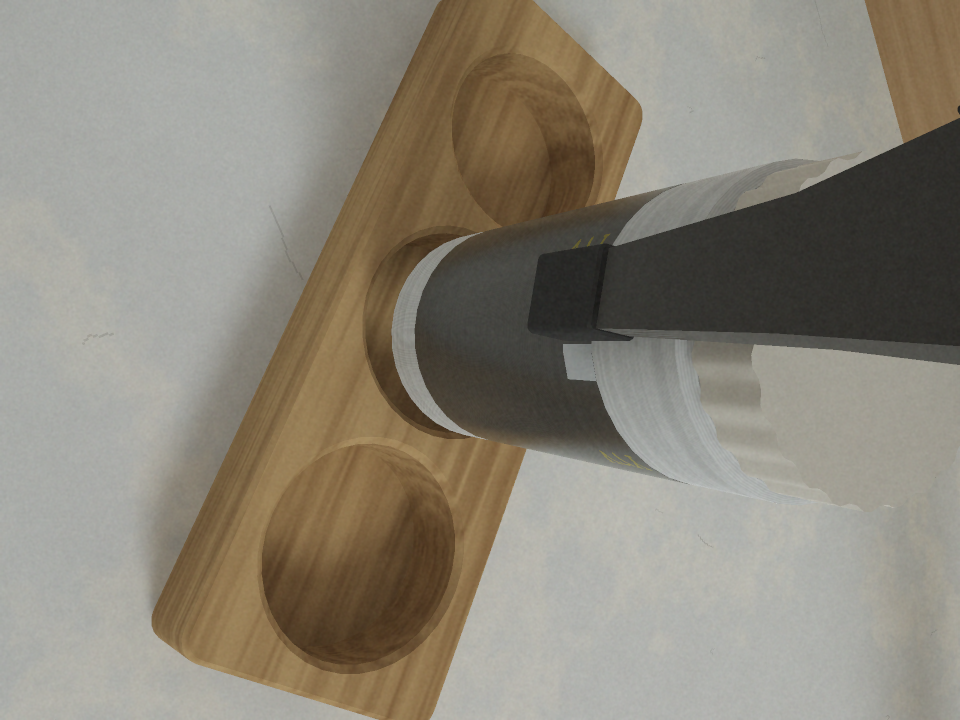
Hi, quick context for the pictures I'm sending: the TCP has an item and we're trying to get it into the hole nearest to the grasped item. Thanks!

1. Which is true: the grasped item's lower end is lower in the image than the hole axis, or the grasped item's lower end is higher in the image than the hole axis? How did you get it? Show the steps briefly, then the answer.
Leading end at (482, 335), hole at (457, 332)
Gap along the axis ≈ 15.8 mm
Pushed straight in, it lands at (451, 339)
Its miss has a component of 6.9 px toward the bottom of the picture
Scale that way ≈ 3.3 px/mm
Offset = 6.9 / 3.3 = 2.1 mm
Final answer: lower

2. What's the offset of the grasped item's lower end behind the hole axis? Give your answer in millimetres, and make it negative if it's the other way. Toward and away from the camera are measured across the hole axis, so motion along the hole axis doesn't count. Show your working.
Leading end at (482, 335), hole at (457, 332)
Gap along the axis ≈ 15.8 mm
Pushed straight in, it lands at (451, 339)
Its miss has a component of 6.9 px toward the viewer
Scale that way ≈ 2.71 px/mm
Offset = 6.9 / 2.71 = 2.5 mm
Final answer: -2.5

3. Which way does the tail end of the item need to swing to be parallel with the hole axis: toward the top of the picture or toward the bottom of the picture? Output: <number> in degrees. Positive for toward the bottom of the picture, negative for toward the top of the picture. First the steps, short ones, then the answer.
Leading end at (482, 335)
20 mm back along its center line: (517, 335)
If it were straight, that would be at (526, 330)
The difference has a component of 3.8 px toward the bottom of the picture
At about 3.74 px/mm, that's 3.8 / 3.74 = 1.0 mm
Its tail end leans asin(1.0 / 20) = 3° that way, so its leading end points toward the top of the picture
Final answer: -3

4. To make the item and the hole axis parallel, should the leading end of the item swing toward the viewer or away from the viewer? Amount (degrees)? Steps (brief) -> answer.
Leading end at (482, 335)
20 mm back along its center line: (517, 335)
If it were straight, that would be at (526, 330)
The difference has a component of 9.1 px toward the viewer
At about 2.9 px/mm, that's 9.1 / 2.9 = 3.1 mm
Its tail end leans asin(3.1 / 20) = 9° that way, so its leading end points away from the viewer
Final answer: 9° toward

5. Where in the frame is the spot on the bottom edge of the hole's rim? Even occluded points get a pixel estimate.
(469, 431)

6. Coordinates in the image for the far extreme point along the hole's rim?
(533, 322)

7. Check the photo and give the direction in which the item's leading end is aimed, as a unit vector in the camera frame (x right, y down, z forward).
[-0.46, -0.02, 0.89]

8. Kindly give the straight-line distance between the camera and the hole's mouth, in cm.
26.0 cm

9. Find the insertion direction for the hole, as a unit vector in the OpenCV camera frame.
[-0.59, 0.05, 0.81]

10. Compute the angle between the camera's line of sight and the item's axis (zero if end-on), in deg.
28
